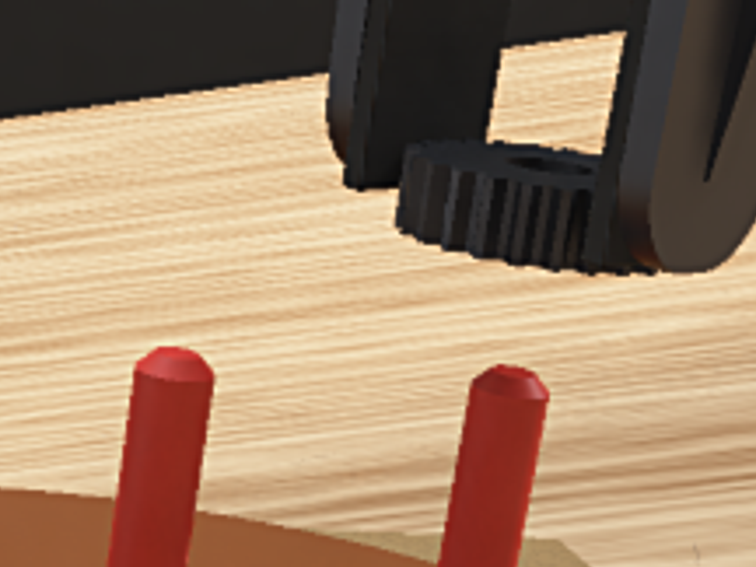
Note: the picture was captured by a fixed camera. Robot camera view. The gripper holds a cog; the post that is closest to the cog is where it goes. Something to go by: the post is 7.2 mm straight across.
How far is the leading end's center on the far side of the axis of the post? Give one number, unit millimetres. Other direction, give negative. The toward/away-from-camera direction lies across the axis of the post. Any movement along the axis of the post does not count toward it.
-1.7
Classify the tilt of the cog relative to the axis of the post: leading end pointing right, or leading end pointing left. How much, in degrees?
right, 1°
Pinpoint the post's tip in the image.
(513, 371)
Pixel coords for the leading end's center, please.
(536, 243)
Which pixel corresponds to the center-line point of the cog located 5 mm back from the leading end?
(545, 188)
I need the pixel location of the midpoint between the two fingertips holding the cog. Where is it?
(527, 221)
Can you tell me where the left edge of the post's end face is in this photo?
(491, 367)
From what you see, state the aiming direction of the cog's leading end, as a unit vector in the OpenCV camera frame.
[-0.10, 0.95, 0.30]
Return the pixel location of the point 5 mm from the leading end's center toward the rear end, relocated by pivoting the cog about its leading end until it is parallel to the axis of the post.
(546, 188)
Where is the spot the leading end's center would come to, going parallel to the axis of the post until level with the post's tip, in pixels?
(512, 375)
